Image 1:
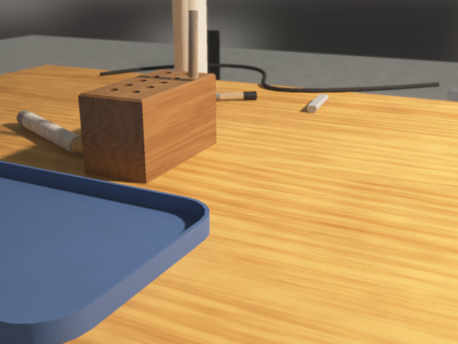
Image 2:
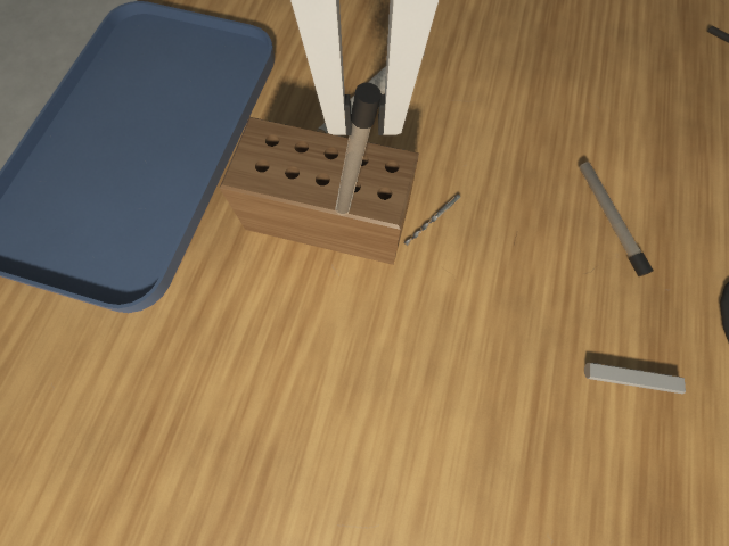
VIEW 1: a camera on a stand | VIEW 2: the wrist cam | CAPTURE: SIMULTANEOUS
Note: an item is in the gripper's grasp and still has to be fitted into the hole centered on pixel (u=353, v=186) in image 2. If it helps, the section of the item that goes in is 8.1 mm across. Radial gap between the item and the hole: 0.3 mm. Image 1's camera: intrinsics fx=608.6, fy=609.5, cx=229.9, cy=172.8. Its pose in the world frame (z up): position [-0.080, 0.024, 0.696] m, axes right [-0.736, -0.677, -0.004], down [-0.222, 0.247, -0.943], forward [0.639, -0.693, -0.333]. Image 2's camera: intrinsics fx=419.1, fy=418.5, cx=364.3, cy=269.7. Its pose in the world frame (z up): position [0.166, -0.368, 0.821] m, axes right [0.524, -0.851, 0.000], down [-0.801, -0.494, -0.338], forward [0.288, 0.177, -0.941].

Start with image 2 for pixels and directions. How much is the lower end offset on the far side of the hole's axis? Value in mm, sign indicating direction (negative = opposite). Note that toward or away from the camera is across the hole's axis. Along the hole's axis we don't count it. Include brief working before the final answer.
Image 2: lower end at [342, 209], hole at [353, 186]
Image 1: lower end at [193, 77], hole at [174, 78]
Let g be the gap along the axis, d the offset away from image 2's camera, and s the offset to the right in image 2
s ≈ -7.5 mm
In image 2 it looks -12.7 mm out along the axis: 0.52 g + 0.86 d + 0.02 s = -12.7
In image 1 it looks 0.0 mm out along the axis: 0.98 g + 0.04 d + 0.18 s = 0.0
Solving: g = 2.0 mm, d = -15.8 mm
=> -15.8
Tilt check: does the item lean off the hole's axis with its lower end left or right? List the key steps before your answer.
Lower end at [342, 209]
50 mm back along its center line: [353, 157]
If it were straight, that would be at [336, 157]
The difference has a component of 17.2 px right
At about 2.21 px/mm, that's 17.2 / 2.21 = 7.8 mm
Its top leans asin(7.8 / 50) = 9° that way, so its lower end points left
=> left
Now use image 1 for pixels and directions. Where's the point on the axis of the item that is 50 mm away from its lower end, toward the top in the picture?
[193, 10]
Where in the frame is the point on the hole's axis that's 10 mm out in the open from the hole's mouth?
[174, 65]
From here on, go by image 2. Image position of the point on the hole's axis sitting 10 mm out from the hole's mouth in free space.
[353, 177]
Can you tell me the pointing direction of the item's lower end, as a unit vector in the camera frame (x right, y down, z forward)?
[-0.16, 0.34, 0.93]
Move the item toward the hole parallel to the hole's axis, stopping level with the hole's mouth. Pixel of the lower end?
[342, 211]
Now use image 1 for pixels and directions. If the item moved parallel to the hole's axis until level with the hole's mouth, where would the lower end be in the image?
[193, 80]
